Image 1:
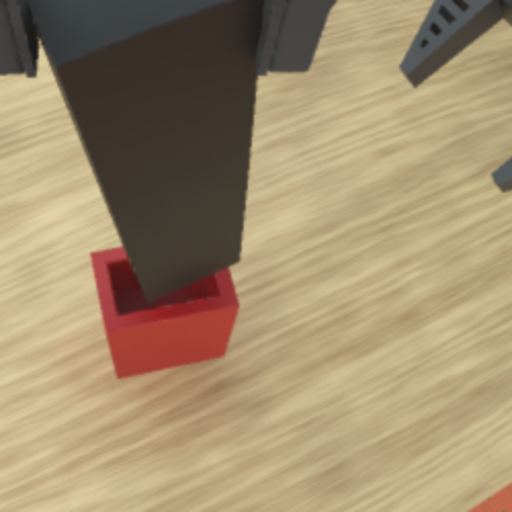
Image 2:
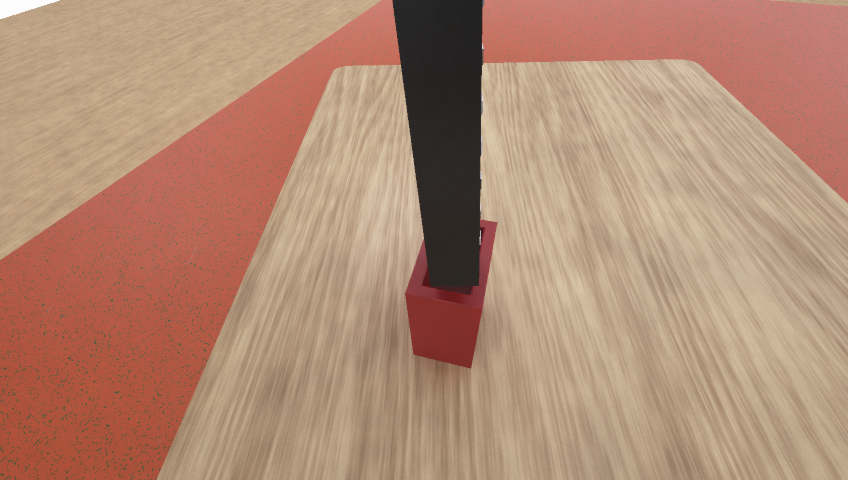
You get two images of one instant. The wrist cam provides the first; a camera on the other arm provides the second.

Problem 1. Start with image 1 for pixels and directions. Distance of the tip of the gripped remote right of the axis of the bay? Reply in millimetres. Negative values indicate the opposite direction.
6.8

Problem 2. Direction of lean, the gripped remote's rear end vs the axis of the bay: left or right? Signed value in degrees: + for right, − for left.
-4

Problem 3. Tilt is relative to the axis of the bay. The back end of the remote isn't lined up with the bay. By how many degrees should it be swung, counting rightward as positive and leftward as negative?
+4°

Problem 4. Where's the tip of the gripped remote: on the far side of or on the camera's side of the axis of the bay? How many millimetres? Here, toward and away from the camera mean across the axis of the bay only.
far side, 2.8 mm

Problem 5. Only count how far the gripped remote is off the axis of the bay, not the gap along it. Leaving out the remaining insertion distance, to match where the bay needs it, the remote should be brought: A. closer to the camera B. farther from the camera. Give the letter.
A

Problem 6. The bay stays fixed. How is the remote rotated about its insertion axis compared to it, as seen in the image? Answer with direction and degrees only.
counterclockwise 11 degrees

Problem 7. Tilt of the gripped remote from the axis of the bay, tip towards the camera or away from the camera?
away

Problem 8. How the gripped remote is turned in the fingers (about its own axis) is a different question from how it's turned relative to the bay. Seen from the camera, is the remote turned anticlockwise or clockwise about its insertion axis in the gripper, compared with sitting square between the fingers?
Anticlockwise

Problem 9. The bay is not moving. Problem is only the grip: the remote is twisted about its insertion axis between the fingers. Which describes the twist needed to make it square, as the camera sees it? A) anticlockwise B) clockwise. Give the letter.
B
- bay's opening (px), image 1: (163, 278)
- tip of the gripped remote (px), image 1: (183, 260)
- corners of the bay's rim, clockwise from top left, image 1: (107, 262), (207, 243), (220, 294), (118, 314)
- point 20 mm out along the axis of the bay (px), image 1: (163, 254)
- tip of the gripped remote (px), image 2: (454, 253)
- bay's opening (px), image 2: (454, 254)
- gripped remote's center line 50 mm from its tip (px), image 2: (448, 141)
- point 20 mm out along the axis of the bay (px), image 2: (456, 224)
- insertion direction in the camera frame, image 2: [0.03, 0.64, 0.76]
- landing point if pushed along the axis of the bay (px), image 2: (453, 268)
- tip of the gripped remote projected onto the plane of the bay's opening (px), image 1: (182, 271)
